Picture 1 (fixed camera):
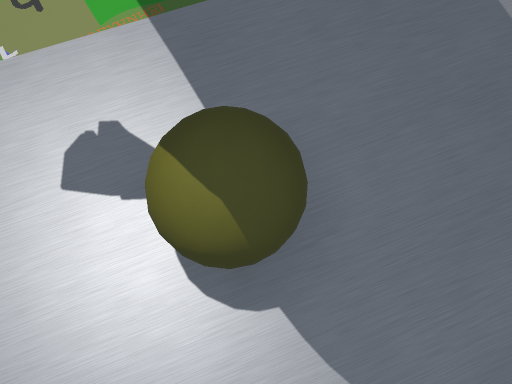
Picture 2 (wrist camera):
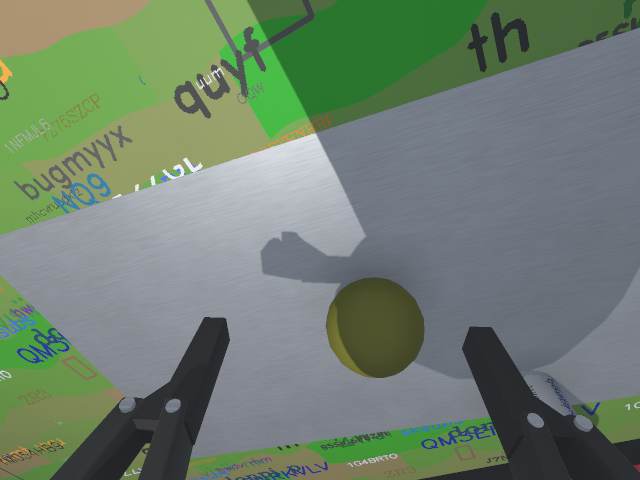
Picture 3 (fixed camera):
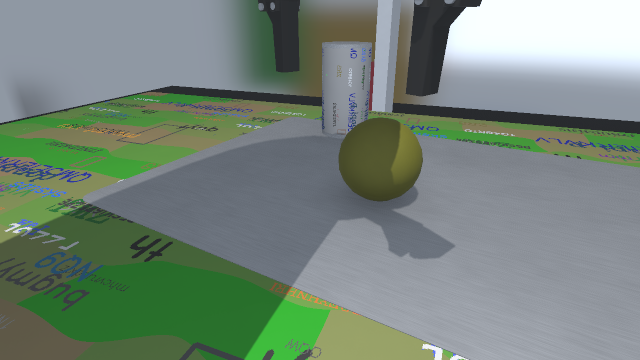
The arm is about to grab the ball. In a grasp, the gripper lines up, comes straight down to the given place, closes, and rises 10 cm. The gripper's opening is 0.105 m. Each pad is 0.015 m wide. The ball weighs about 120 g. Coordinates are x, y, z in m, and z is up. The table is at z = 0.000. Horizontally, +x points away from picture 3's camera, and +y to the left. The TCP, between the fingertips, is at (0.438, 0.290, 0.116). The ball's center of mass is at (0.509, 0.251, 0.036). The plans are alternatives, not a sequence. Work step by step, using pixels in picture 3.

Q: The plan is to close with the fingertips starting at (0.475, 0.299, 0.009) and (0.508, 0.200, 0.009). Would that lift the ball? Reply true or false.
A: Open fingertips: (325, 205) and (433, 187)
Their height above the table: 0.009 m
Way in: clear.
The fingers overlap it by 0.063 m from their tips.
Width at the pads: 0.069 m
Once gripped, the pads press on it about 20° from head-on.
Weight: about 120 g
Center of mass: (379, 159), 0.017 m horizontally from the middle of where it's gripped
The pads can hold that.
Answer: true

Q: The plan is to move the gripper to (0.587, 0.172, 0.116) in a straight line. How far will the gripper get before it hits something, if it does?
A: Path of the gripper's tip: (342, 80) to (451, 57)
Height above the table: 0.116 m to 0.116 m
Nothing is in the way.
Answer: All the way

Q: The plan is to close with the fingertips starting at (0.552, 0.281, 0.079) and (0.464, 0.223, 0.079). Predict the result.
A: Open fingertips: (343, 101) and (431, 126)
Their height above the table: 0.079 m
Way in: clear.
Between the pads: nothing. They close 0.006 m short of it.
Answer: The fingers miss it, and close on air.

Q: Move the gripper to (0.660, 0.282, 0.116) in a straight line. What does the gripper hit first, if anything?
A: Path of the gripper's tip: (342, 80) to (338, 51)
Height above the table: 0.116 m to 0.116 m
Nothing is in the way.
Answer: Nothing
